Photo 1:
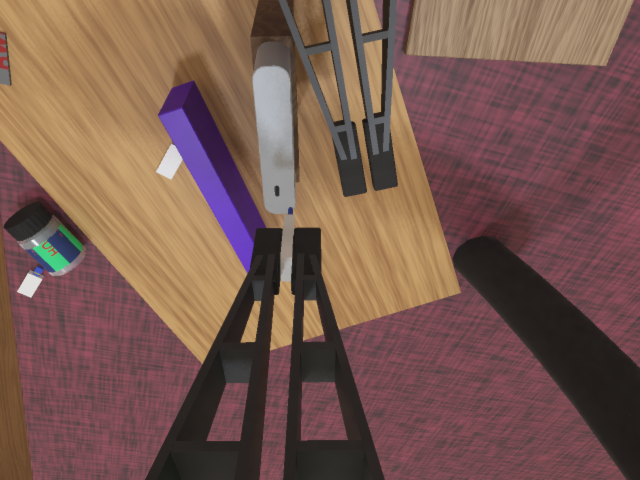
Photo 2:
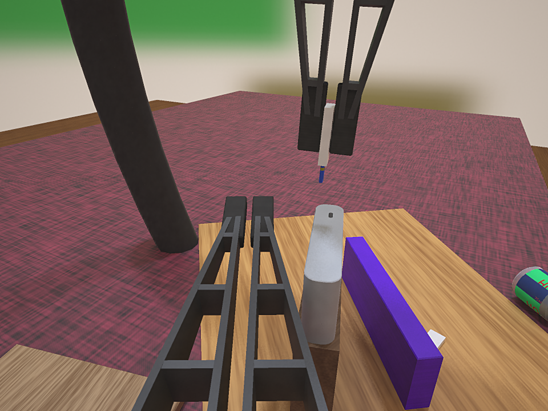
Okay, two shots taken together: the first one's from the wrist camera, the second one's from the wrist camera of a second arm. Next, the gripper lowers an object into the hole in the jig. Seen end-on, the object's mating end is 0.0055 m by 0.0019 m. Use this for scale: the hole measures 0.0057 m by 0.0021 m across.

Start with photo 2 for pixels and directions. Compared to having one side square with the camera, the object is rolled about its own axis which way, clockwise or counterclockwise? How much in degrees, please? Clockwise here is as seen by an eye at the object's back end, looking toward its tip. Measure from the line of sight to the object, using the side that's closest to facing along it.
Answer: Unclear from this view: somewhere between 19° clockwise and 22° counterclockwise. I'd look again from closer, or from another side.

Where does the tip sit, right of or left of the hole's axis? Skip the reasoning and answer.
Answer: Left

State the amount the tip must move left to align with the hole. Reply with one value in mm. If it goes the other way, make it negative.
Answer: -6.0

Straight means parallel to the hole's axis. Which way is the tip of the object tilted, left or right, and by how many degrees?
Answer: Left, 3 degrees
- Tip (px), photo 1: (290, 212)
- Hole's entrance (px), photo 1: (277, 191)
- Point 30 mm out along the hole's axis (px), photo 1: (275, 232)
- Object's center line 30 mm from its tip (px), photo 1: (286, 259)
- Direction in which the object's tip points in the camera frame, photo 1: [0.00, -0.62, 0.78]
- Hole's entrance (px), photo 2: (330, 215)
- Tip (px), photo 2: (321, 181)
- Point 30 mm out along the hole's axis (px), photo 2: (335, 157)
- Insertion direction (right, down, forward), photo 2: [-0.01, 0.90, 0.43]
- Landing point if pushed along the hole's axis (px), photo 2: (318, 214)
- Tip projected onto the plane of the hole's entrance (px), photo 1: (290, 188)

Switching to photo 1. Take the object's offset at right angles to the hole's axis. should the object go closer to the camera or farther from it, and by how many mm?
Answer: farther from the camera, 1.4 mm

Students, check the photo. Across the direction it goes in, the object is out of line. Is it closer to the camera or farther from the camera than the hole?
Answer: Closer

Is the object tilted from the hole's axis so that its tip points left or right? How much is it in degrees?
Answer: Right, 3°

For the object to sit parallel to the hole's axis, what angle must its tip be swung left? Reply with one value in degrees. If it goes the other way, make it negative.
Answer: 3
